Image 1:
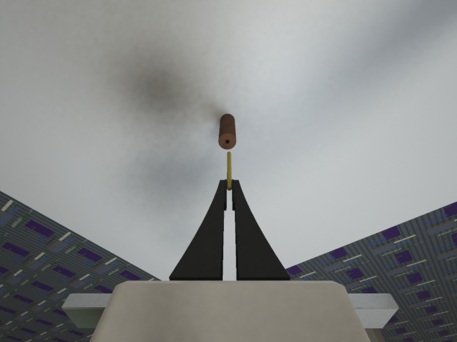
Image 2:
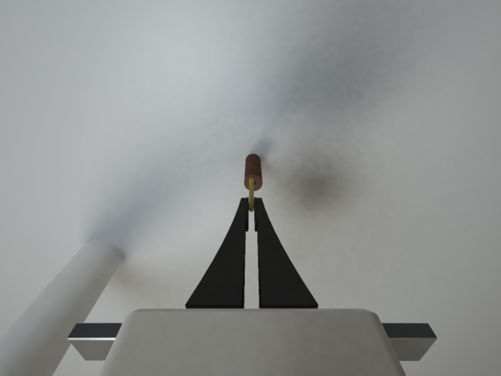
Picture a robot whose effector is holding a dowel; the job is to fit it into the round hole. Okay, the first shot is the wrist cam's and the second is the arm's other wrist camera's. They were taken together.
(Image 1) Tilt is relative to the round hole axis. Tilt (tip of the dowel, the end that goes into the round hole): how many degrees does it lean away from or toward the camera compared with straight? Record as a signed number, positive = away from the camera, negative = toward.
-3°

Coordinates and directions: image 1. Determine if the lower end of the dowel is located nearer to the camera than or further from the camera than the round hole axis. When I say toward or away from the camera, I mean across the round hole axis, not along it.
further

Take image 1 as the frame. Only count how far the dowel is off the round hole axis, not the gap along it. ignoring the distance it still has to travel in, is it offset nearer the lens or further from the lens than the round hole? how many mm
further from the lens, 8.0 mm

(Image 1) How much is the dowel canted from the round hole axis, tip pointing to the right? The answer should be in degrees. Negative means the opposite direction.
0

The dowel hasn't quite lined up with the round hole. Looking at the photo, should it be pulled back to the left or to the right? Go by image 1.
It should be pulled back to the left.

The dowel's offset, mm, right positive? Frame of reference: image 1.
1.8 mm

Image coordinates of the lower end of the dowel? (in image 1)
[229, 153]

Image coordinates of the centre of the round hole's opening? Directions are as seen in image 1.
[227, 141]

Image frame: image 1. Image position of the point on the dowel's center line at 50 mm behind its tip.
[229, 187]

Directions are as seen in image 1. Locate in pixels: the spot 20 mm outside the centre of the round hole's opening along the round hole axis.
[227, 151]

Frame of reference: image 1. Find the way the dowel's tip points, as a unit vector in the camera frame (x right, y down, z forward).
[0.00, -0.61, 0.80]

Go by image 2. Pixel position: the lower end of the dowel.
[251, 180]

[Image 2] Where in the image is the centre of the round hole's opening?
[253, 183]

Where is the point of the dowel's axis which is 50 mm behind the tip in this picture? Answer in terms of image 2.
[251, 208]

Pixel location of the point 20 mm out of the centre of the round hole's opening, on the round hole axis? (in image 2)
[253, 193]

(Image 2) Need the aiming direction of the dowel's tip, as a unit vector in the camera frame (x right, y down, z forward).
[0.01, -0.44, 0.90]

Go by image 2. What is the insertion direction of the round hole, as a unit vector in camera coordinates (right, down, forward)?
[0.00, -0.48, 0.88]

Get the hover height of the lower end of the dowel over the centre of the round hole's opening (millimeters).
9.0 mm

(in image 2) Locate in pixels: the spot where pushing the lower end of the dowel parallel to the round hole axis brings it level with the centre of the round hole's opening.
[251, 175]

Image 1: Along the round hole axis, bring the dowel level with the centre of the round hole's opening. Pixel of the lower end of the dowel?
[229, 148]
